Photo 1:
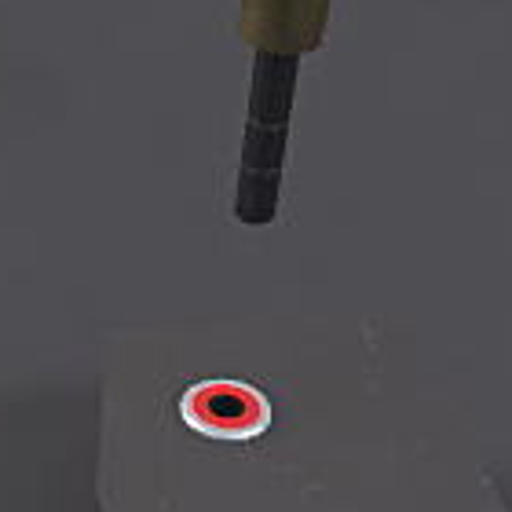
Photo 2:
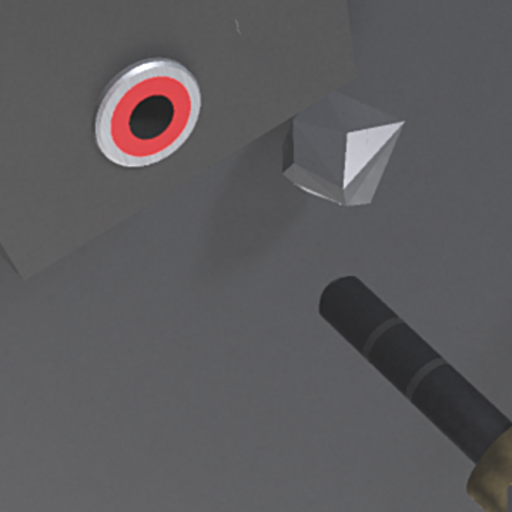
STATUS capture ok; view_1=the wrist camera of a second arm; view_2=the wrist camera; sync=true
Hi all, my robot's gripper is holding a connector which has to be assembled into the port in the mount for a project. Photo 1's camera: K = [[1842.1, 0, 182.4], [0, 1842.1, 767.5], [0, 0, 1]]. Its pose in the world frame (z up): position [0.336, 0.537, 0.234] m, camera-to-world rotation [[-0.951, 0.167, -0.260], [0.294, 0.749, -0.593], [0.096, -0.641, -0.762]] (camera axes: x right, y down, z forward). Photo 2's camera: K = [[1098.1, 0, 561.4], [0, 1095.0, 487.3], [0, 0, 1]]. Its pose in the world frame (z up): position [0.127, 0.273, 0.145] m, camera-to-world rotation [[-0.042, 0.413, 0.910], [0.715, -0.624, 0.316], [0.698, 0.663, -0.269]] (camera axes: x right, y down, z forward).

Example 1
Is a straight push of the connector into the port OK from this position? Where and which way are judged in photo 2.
Yes. It's lined up and straight, so push it straight in.
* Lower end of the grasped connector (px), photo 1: [253, 217]
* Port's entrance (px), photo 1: [226, 406]
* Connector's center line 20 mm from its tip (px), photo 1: [271, 97]
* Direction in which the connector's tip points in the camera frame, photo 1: [-0.10, 0.64, 0.76]
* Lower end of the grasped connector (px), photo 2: [334, 292]
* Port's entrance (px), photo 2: [151, 117]
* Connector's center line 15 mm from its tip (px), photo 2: [417, 371]
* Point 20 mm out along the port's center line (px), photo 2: [248, 209]
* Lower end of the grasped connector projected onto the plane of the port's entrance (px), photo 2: [151, 117]
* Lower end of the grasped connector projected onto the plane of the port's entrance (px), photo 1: [226, 406]

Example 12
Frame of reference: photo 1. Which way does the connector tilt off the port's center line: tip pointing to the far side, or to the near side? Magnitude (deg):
0°
